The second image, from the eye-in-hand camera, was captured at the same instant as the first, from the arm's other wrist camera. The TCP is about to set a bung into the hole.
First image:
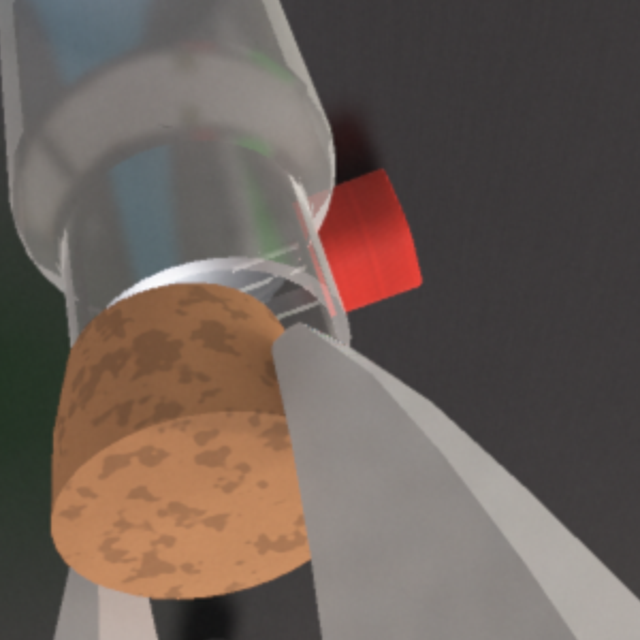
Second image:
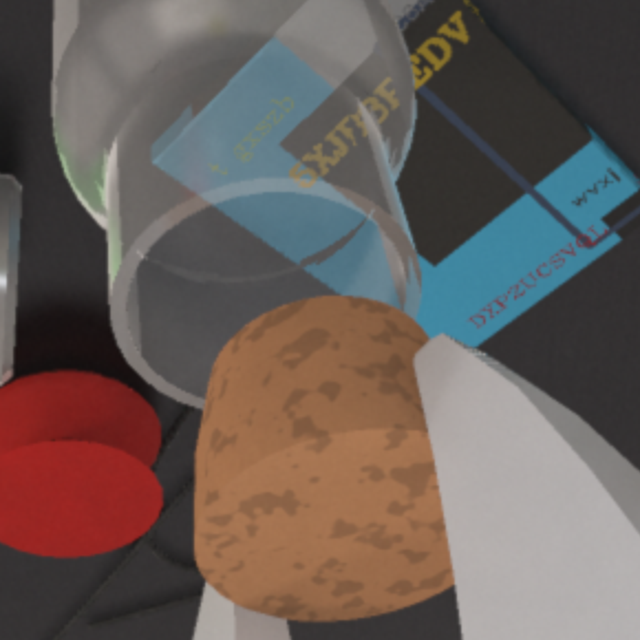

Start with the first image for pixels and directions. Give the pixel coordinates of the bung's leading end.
(177, 367)

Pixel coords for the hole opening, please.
(213, 366)

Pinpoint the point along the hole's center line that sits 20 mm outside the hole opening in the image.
(241, 489)

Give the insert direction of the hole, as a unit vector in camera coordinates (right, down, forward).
[-0.12, -0.78, 0.62]

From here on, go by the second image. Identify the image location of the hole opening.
(267, 309)

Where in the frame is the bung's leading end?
(322, 382)

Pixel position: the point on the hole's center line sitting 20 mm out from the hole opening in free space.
(290, 441)

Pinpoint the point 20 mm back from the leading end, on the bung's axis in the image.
(350, 519)

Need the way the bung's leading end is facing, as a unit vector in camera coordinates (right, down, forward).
[-0.12, -0.78, 0.62]

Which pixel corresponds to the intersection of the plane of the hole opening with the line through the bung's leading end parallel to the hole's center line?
(315, 347)

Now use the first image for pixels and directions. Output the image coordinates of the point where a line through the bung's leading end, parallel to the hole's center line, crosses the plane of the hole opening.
(170, 332)

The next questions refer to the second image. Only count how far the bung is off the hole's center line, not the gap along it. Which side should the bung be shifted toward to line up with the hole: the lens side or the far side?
the lens side

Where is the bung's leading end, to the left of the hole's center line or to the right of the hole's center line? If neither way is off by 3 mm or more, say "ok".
Right

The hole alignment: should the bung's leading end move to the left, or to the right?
Left

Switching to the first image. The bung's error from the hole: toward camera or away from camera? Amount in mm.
Toward camera, 8 mm.

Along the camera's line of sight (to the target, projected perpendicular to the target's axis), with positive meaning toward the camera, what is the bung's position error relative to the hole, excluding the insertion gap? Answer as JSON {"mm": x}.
{"mm": 8}
